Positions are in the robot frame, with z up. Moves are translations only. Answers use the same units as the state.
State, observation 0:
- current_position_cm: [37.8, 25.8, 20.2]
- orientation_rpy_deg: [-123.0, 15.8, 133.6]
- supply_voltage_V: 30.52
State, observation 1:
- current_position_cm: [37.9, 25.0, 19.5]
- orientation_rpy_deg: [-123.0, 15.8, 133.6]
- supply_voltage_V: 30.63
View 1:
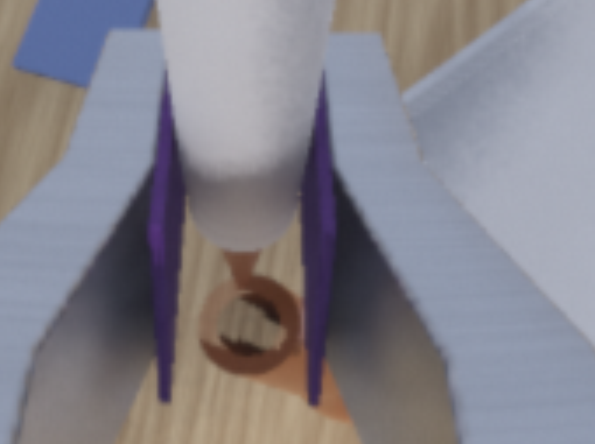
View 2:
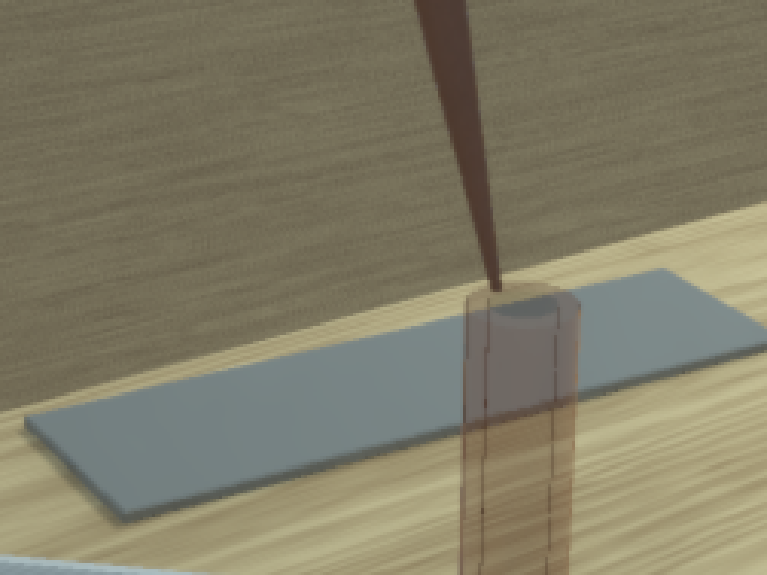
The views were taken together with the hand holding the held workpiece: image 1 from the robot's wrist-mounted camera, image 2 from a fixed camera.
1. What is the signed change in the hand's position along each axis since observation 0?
[0.1, -0.8, -0.7]
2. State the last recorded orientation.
[-123.0, 15.8, 133.6]
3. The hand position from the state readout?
[37.9, 25.0, 19.5]
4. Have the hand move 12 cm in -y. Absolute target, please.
[37.9, 13.0, 19.5]
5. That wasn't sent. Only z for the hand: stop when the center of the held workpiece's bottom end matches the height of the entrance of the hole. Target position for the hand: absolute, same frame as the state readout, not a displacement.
[37.9, 25.0, 19.1]
